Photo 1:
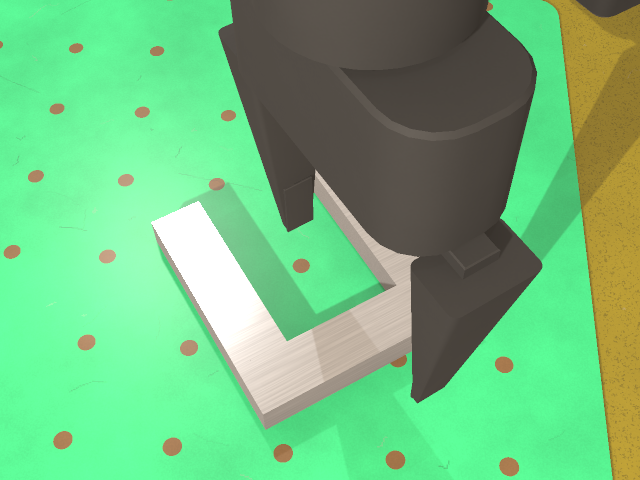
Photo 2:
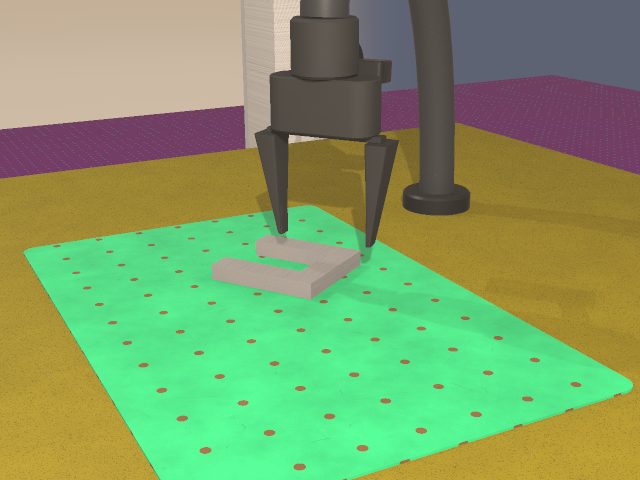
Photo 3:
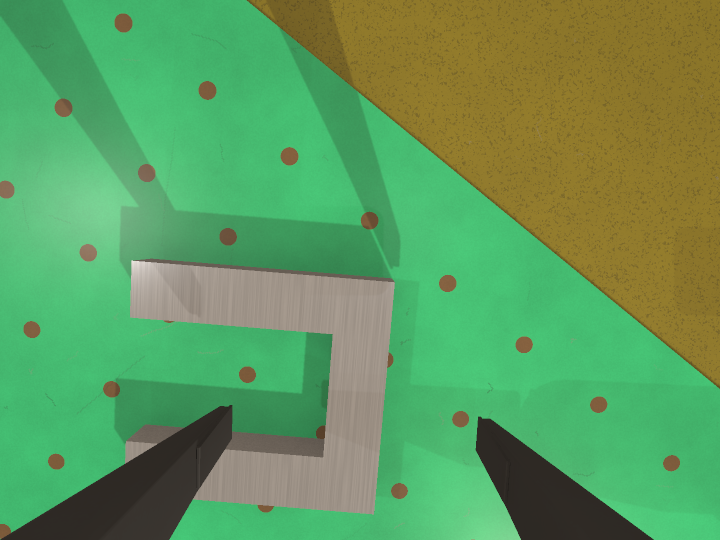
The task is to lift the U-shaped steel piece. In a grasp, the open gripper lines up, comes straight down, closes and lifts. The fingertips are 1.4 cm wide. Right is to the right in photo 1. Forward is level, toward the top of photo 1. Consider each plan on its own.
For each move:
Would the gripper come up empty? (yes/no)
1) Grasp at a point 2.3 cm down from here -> yes
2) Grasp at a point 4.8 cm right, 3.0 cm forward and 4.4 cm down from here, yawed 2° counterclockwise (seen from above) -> yes
